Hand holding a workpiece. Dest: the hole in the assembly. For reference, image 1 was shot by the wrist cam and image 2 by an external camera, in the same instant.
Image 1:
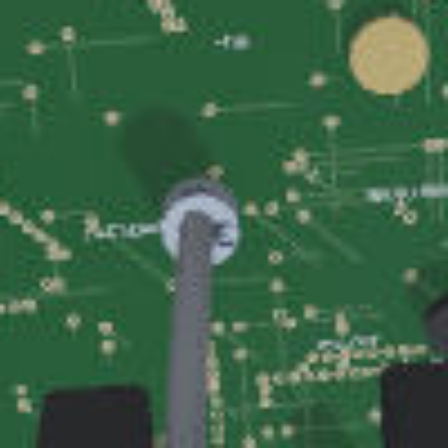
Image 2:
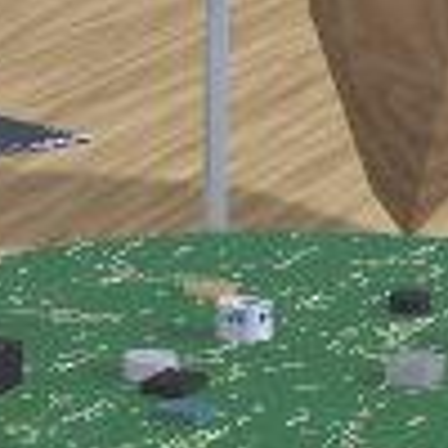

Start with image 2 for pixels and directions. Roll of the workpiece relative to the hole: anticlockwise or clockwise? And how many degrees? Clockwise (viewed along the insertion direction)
Unclear from this view: probably between 26.0 degrees clockwise and 9.0 degrees anticlockwise. A closer look or another angle would help.
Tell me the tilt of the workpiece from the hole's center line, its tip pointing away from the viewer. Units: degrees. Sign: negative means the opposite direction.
1.4
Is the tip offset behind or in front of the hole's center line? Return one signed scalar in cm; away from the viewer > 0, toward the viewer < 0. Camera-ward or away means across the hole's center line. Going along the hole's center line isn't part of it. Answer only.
0.2
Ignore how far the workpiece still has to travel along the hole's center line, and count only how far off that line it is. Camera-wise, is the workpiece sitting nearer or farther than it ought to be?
farther
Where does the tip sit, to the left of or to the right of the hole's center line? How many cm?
left, 0.5 cm
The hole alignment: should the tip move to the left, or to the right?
right
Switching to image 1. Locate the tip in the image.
(196, 223)
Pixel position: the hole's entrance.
(200, 231)
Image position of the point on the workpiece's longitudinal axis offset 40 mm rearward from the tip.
(185, 429)
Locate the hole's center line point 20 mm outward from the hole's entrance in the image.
(202, 318)
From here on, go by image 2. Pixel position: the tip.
(213, 230)
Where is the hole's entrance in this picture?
(244, 302)
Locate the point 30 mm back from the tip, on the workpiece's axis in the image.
(216, 24)
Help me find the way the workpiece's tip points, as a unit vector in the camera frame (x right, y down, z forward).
[-0.06, 0.95, 0.30]
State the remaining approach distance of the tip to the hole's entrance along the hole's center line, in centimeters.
1.0 cm
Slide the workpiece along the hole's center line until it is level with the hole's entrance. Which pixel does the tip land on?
(212, 297)
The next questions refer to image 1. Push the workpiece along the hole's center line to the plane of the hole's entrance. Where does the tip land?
(195, 184)
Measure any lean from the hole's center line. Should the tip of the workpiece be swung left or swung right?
It should be swung left.
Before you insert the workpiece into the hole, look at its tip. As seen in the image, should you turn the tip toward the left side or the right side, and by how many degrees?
The left side, 1.6 degrees
